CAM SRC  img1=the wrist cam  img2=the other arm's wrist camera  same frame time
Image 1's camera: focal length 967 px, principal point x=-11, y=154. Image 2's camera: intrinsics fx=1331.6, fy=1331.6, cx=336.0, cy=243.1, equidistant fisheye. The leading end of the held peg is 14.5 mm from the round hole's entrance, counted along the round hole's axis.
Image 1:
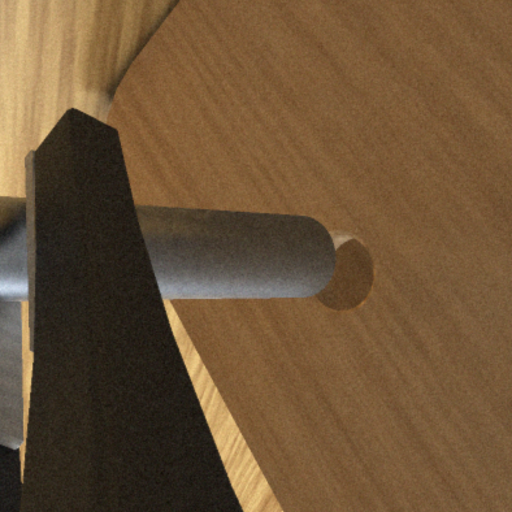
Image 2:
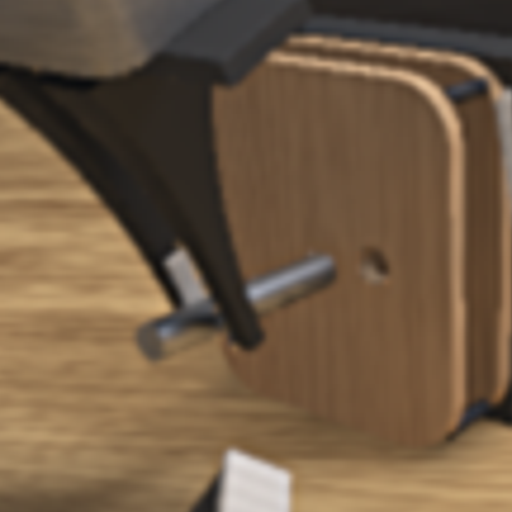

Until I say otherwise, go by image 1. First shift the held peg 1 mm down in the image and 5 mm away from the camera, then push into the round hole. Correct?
Not yet. Swing the held peg's tail end 3° up in the image, pivoting on its tip. Then make that move, and slide it straight in.
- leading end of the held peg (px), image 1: x=300, y=256
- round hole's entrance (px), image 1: x=337, y=272
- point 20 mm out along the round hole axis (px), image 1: x=230, y=262
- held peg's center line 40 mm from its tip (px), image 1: x=18, y=248
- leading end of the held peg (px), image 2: x=321, y=270
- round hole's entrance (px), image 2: x=372, y=266
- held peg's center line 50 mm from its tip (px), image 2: x=183, y=328
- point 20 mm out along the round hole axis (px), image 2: x=322, y=290
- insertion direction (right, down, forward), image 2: [0.64, -0.29, 0.71]
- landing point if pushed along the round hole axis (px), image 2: x=358, y=253
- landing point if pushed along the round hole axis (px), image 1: x=375, y=264
